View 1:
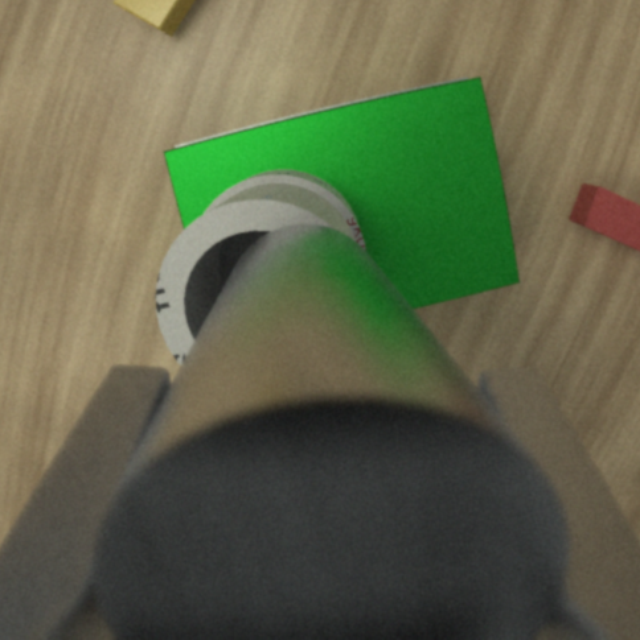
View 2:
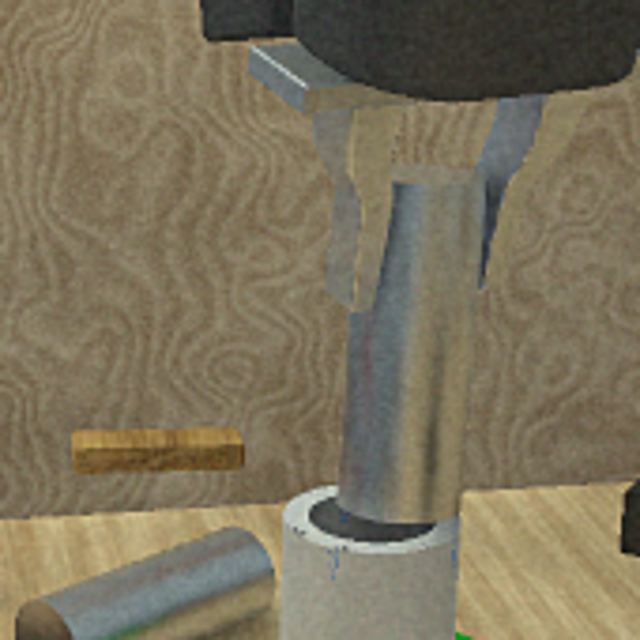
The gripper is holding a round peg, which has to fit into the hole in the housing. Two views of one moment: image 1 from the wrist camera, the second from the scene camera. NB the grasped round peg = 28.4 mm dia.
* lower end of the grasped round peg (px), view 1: (305, 302)
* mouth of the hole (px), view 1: (260, 308)
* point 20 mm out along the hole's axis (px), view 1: (245, 347)
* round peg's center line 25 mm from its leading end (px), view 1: (309, 345)
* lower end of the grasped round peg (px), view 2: (398, 502)
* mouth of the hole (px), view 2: (372, 517)
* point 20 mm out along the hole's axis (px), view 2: (375, 433)
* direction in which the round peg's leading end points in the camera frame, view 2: [-0.04, 0.96, 0.28]
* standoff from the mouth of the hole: 1.2 mm
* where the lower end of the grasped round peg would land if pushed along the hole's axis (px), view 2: (398, 507)
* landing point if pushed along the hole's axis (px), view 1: (305, 300)
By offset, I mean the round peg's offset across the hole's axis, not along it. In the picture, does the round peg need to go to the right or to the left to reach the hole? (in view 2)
It needs to go to the left.
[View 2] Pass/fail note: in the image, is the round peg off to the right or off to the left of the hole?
Off to the right
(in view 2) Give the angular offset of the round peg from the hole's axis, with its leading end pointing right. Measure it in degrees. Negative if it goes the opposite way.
-1
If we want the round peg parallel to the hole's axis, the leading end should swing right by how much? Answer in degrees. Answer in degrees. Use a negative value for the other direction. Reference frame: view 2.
1
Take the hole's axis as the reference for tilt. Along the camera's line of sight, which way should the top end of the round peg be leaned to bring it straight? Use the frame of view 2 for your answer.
Toward the camera
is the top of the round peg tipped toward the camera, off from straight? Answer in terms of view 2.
no
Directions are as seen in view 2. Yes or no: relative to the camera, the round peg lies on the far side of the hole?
Yes
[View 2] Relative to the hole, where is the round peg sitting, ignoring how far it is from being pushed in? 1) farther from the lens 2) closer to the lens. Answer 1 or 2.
1
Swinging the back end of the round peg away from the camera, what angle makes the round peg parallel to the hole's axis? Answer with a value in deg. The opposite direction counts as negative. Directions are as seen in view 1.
3
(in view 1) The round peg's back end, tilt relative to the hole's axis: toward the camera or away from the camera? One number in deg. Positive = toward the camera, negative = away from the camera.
3
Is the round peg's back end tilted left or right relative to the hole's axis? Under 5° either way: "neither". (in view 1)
neither
